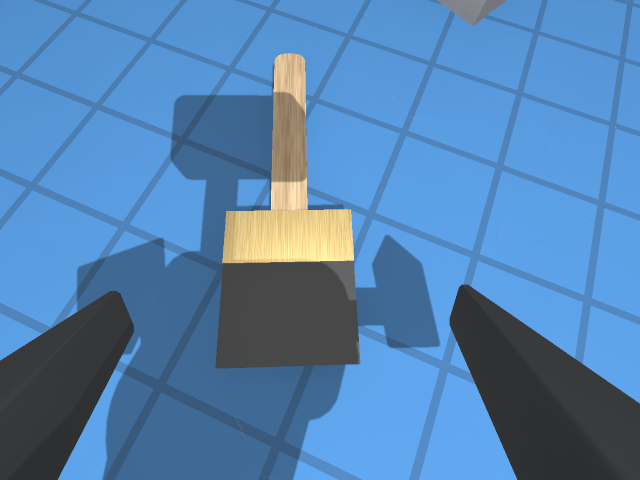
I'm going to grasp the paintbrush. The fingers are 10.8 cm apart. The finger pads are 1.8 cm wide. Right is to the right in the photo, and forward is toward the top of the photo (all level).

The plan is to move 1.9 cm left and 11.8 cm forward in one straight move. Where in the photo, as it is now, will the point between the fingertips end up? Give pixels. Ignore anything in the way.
[257, 40]

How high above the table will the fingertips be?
4.8 cm

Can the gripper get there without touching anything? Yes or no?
Yes
